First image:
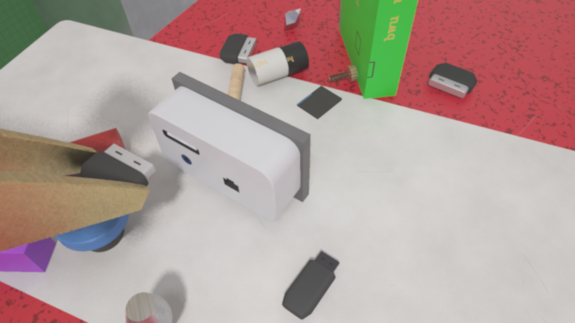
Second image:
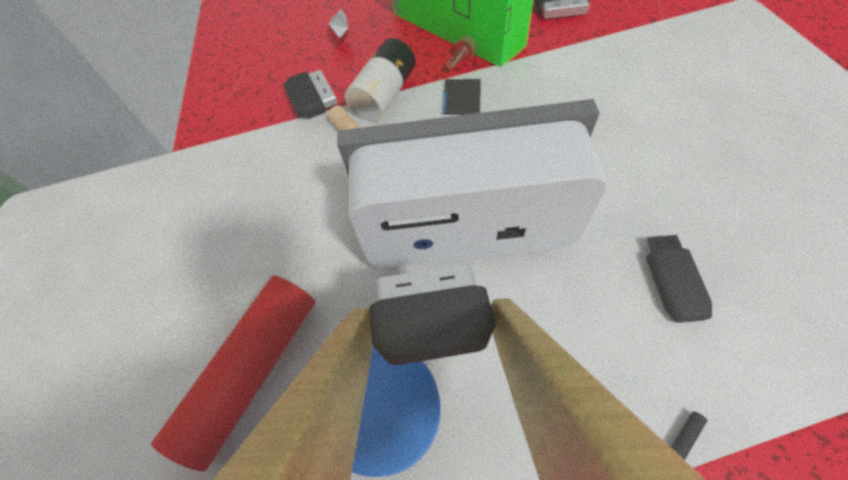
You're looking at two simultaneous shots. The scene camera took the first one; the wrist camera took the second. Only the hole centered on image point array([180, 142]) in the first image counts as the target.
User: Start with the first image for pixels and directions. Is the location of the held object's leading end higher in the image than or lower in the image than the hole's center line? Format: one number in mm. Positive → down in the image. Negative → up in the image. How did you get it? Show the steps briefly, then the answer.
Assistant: Leading end at x=134, y=157, hole at x=180, y=142
Gap along the axis ≈ 34.1 mm
Pushed straight in, it lands at x=174, y=121
Its miss has a component of 19.4 px up in the image
Scale that way ≈ 1.58 px/mm
Offset = 19.4 / 1.58 = 12.3 mm
Final answer: -12.3
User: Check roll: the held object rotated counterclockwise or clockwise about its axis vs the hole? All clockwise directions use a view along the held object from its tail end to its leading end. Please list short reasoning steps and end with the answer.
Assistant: Across its leading end, its midline runs from x=114, y=146 to x=155, y=168
Matched to the hole, that would run from x=114, y=147 to x=155, y=168
So it's rolled about 2° clockwise
Final answer: clockwise
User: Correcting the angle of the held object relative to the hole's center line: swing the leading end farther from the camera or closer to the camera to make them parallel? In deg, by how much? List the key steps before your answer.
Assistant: If it were straight, the held object would be seen about 73° from end-on
It's seen about 68° from end-on
Its tail end leans 73 - 68 = 5° closer to the camera, so its leading end points farther from the camera
Final answer: closer, 5°
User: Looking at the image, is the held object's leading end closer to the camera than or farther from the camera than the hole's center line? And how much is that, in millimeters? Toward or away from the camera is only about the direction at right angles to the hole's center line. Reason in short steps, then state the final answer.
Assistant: The first image: leading end at x=134, y=157, hole at x=180, y=142
The second image: leading end at x=424, y=275, hole at x=419, y=222
Let g be the gap along the axis, d the offset away from the first image's camera, and s the offset downward in the first image
s ≈ -12.3 mm
In the first image it looks 25.6 mm out along the axis: 0.92 g + 0.38 d + 0.01 s = 25.6
In the second image it looks -0.5 mm across the axis (right is positive): -0.61 d + 0.79 s = -0.5
Solving: g = 34.2 mm, d = -15.1 mm
Final answer: closer, 15.1 mm
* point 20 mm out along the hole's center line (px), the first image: x=159, y=161
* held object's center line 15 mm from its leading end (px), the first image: x=115, y=174
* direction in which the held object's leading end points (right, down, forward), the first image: [0.51, -0.65, 0.57]
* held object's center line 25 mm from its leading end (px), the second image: x=436, y=346
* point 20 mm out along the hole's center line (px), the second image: x=424, y=264
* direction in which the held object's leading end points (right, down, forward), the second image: [-0.15, -0.82, 0.55]
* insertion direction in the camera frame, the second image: [-0.09, -0.86, 0.50]
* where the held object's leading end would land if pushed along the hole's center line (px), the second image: x=415, y=193
